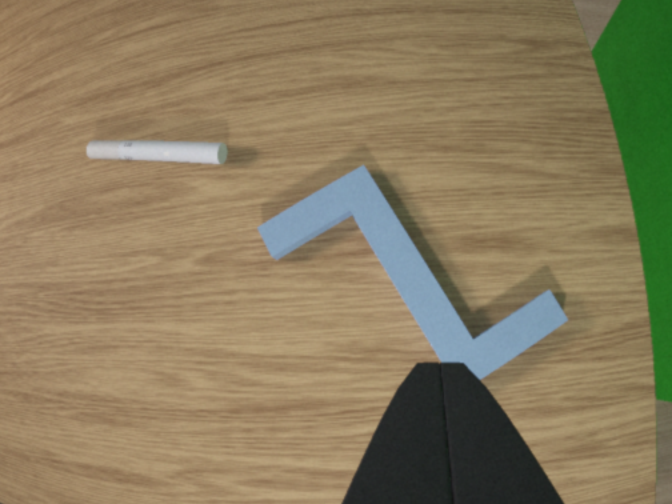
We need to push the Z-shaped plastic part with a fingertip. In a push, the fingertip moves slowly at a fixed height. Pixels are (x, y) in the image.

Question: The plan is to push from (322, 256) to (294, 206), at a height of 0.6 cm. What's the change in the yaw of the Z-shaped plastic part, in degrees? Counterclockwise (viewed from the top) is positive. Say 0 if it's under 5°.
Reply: -8
